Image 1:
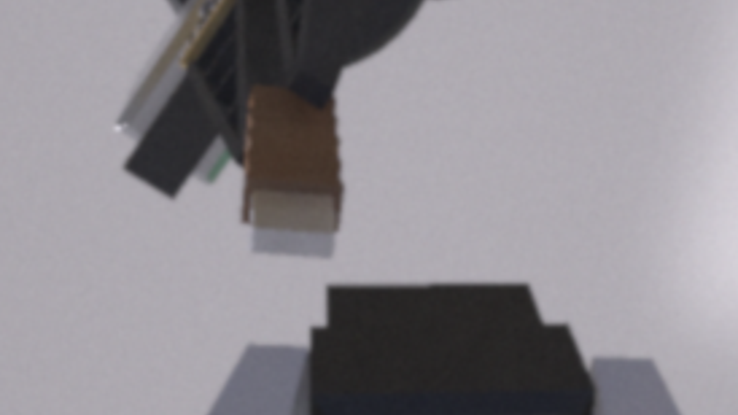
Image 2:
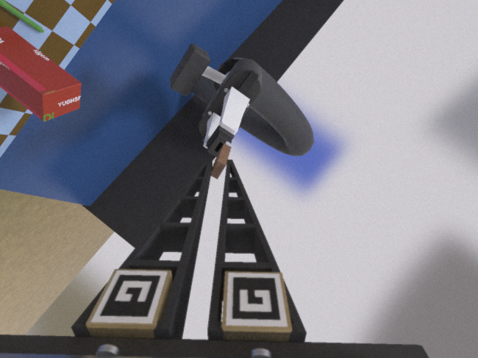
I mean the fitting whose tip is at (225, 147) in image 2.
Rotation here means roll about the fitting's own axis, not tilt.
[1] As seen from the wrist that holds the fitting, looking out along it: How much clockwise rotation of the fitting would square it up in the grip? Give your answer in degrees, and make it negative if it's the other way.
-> -29

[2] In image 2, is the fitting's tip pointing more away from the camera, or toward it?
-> Away

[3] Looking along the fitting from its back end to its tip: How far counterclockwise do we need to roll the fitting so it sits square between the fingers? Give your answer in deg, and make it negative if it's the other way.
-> 29
